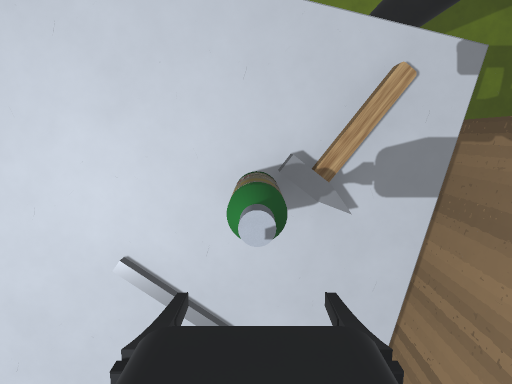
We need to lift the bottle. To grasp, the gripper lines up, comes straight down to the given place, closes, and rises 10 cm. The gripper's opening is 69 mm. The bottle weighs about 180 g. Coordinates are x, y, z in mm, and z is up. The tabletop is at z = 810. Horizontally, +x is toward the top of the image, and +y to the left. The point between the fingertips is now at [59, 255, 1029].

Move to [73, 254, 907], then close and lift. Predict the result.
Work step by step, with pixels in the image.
Open fingertips: [218, 213] and [297, 213]
Their height above the table: 97 mm
Way in: clear.
The fingers overlap it by 47 mm from their tips.
Width at the pads: 52 mm
Once gripped, the pads press on it head-on.
Weight: about 180 g
Center of mass: [257, 204], 0 mm horizontally from the middle of where it's gripped
The pads can hold that.
Answer: It's held firmly, and lifts cleanly.

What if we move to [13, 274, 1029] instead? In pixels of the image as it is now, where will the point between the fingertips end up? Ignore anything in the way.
[222, 379]

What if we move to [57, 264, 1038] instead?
[238, 312]
